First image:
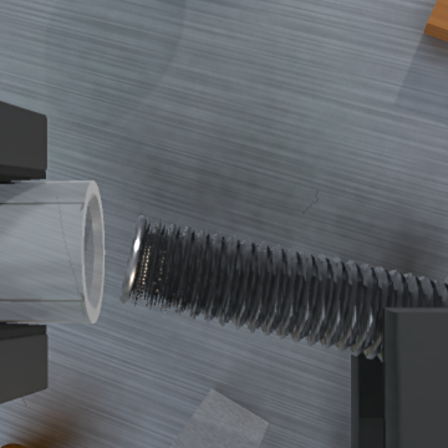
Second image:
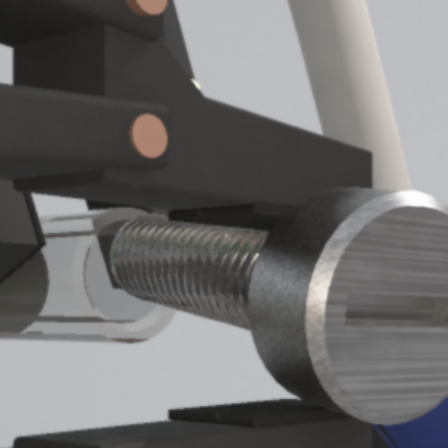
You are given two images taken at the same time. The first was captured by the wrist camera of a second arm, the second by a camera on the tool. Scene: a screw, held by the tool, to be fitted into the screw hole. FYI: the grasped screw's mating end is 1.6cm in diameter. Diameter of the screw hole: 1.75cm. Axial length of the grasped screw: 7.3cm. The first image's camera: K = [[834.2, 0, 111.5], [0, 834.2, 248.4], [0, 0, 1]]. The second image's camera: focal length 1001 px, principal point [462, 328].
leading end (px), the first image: [128, 258]
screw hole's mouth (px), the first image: [94, 251]
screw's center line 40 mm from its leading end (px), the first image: [358, 309]
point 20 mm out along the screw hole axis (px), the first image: [209, 251]
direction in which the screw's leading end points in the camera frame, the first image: [-0.98, -0.21, 0.00]
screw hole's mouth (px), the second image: [131, 275]
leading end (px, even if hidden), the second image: [149, 257]
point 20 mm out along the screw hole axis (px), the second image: [206, 273]
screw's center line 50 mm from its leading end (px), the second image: [309, 290]
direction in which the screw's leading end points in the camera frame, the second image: [-0.69, -0.15, 0.71]
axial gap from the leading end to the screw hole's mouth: 7 mm
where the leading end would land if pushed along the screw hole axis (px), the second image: [126, 258]
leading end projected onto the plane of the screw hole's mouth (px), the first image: [91, 258]
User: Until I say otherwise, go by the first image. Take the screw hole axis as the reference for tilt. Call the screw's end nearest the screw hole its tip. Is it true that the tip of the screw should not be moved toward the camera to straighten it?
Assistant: Yes
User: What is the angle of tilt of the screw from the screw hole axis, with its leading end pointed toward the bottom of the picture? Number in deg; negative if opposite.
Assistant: -13
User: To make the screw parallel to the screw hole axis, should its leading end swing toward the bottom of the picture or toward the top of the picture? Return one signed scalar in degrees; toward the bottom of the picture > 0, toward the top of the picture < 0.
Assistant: 13
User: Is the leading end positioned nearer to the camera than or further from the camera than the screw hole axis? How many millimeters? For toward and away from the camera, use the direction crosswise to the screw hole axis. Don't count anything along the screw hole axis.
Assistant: nearer, 3 mm
